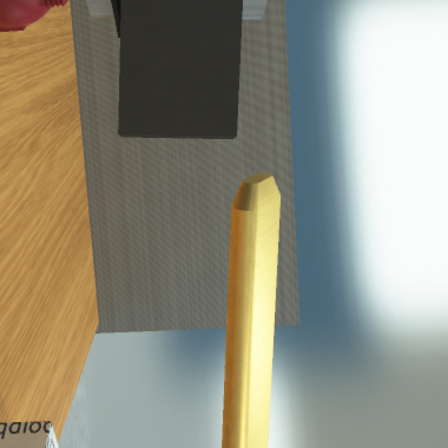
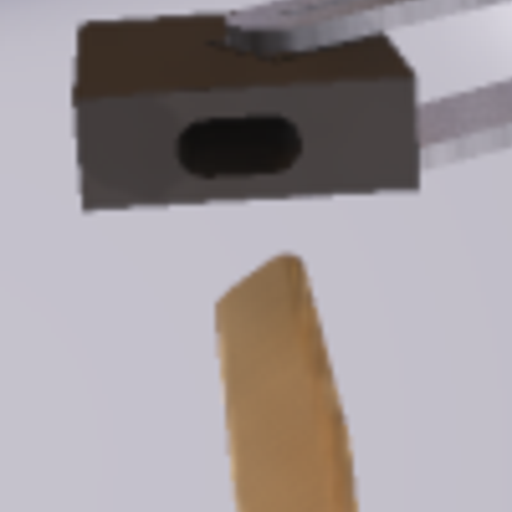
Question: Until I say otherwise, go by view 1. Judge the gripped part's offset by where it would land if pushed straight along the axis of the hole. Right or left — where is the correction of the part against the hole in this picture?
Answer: Left
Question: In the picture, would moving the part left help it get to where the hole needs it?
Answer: Yes
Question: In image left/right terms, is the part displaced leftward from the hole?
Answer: No
